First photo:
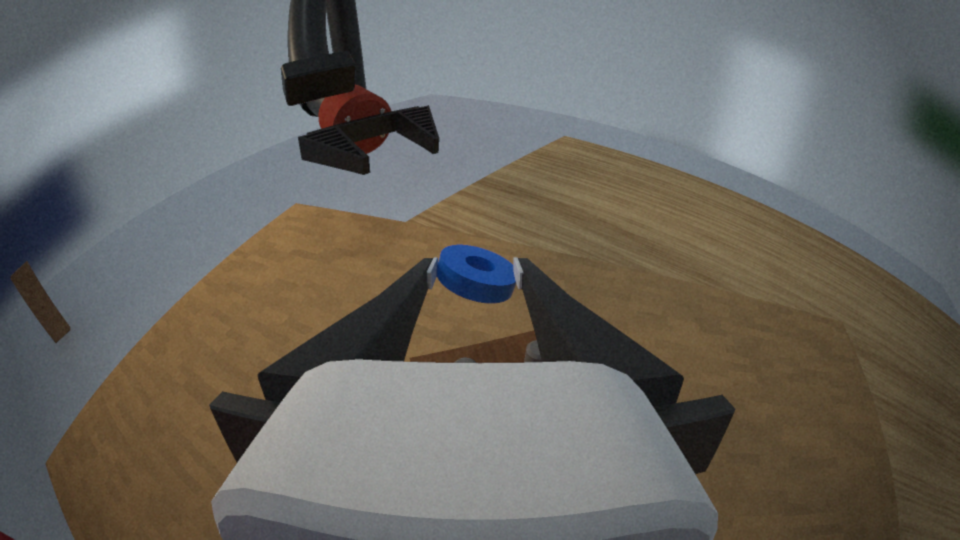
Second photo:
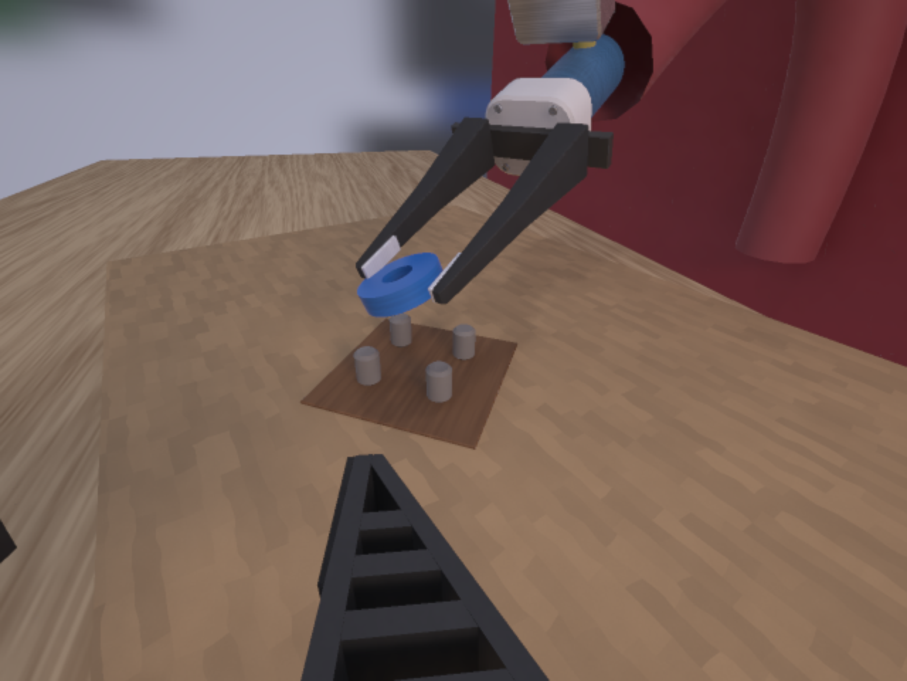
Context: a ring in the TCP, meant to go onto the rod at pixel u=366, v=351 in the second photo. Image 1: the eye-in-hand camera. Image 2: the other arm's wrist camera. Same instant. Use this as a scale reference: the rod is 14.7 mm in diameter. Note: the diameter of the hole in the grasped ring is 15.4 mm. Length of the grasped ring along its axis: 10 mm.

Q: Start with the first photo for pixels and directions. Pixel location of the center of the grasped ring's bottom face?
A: (474, 280)

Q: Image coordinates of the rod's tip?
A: (538, 347)

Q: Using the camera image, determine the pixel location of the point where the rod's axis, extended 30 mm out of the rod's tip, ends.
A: (545, 313)

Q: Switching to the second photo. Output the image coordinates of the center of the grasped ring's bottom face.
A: (406, 293)

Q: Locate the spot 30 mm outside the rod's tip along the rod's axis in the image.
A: (360, 305)

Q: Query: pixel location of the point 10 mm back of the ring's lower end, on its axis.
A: (397, 274)

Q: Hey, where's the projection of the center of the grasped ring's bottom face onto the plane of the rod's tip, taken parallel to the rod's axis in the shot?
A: (410, 377)

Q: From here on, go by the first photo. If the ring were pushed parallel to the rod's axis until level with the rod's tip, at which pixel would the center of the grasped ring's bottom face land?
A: (475, 342)

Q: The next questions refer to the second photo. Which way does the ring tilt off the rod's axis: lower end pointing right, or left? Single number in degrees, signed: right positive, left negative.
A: +21

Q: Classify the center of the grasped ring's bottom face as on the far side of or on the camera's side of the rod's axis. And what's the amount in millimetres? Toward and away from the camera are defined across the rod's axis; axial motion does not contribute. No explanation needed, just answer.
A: 30.3 mm to the camera's side

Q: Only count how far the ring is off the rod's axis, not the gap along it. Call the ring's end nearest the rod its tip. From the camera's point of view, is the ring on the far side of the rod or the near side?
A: The near side

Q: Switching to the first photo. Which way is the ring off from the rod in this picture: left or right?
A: left

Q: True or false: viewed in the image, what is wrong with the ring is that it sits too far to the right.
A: False

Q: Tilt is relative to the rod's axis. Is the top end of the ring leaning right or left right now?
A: Right

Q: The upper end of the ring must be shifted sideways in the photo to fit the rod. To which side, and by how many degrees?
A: Left, 15°
